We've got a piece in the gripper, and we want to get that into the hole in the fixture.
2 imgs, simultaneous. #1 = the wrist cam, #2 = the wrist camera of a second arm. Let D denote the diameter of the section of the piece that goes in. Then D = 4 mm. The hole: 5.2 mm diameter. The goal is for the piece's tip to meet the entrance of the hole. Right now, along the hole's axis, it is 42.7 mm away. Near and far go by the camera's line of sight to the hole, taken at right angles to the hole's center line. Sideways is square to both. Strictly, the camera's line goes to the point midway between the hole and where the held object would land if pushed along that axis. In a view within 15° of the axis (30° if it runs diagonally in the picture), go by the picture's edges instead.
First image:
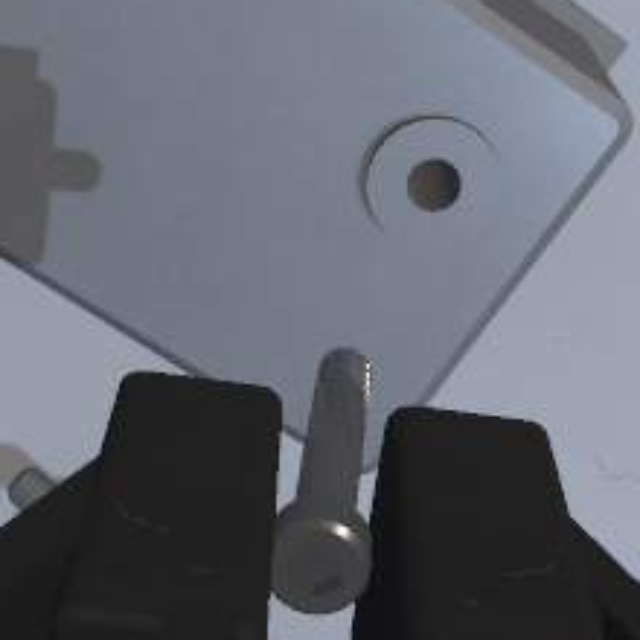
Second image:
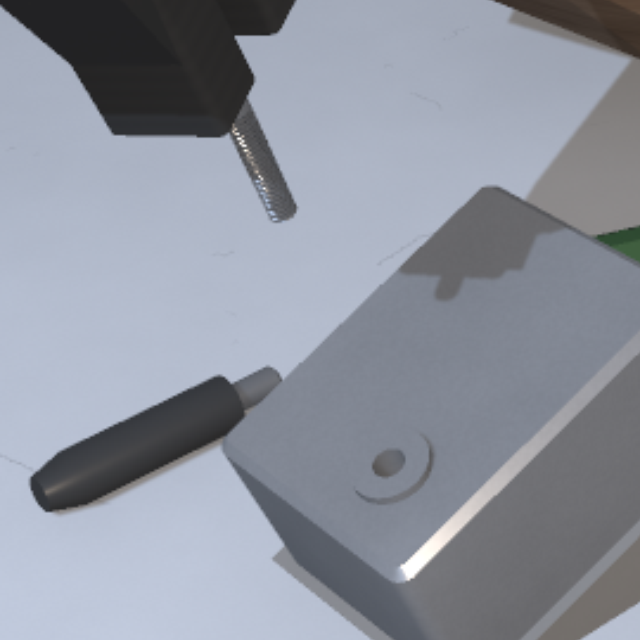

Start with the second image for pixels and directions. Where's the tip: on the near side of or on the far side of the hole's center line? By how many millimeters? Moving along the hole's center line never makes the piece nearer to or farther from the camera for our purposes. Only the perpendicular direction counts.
8.1 mm to the far side

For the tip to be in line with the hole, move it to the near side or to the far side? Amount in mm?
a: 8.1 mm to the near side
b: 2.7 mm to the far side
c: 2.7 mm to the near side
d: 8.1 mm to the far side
a

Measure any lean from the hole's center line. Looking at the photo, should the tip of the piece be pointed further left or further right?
It should be pointed further right.

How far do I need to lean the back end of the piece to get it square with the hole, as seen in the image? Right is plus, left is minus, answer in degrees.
-2.3°

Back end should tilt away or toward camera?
toward
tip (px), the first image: (345, 371)
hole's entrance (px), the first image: (433, 185)
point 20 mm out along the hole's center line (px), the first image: (445, 250)
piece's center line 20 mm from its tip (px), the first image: (328, 486)
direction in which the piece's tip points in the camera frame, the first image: [0.09, -0.40, 0.91]
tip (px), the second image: (283, 213)
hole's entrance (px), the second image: (388, 462)
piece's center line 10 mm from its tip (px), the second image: (255, 152)
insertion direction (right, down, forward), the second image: [0.35, 0.44, 0.82]
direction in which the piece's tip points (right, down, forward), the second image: [0.33, 0.50, 0.80]
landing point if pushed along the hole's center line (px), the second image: (390, 416)
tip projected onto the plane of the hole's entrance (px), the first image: (343, 205)
